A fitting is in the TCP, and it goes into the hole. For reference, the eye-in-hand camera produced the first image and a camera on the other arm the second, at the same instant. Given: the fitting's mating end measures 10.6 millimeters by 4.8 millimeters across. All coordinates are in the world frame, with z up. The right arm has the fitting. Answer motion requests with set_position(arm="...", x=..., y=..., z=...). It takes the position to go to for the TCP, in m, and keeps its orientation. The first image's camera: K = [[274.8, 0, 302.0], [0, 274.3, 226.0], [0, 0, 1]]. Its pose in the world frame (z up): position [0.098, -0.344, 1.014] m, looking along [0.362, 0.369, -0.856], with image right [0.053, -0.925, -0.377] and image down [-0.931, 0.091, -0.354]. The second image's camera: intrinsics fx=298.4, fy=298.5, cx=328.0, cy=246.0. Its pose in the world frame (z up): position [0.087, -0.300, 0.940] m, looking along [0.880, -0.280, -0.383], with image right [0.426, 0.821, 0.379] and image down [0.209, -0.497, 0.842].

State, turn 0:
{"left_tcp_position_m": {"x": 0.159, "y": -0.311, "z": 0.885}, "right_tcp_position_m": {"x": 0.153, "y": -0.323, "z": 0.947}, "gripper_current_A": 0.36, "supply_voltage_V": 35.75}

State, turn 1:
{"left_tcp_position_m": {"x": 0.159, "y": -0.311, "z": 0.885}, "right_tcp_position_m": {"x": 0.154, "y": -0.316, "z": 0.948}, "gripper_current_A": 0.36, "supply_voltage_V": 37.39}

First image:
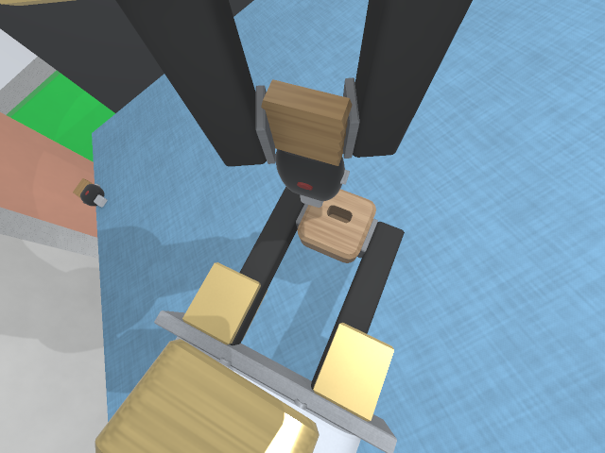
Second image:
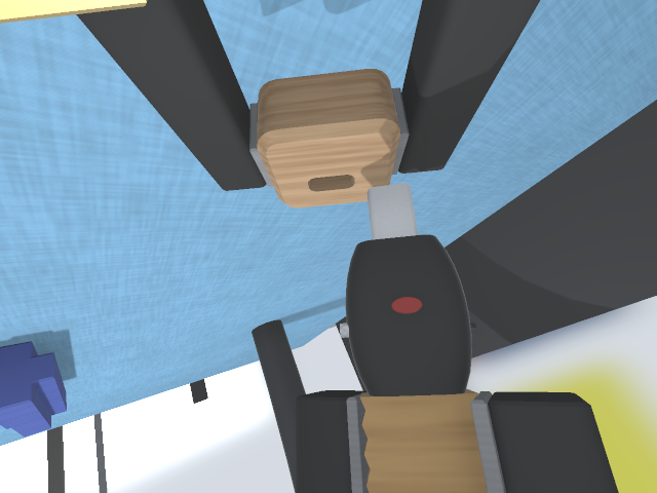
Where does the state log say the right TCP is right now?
{"x": 0.154, "y": -0.316, "z": 0.948}
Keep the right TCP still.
set_position(arm="right", x=0.154, y=-0.316, z=0.948)
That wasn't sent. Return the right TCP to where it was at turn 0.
set_position(arm="right", x=0.153, y=-0.323, z=0.947)
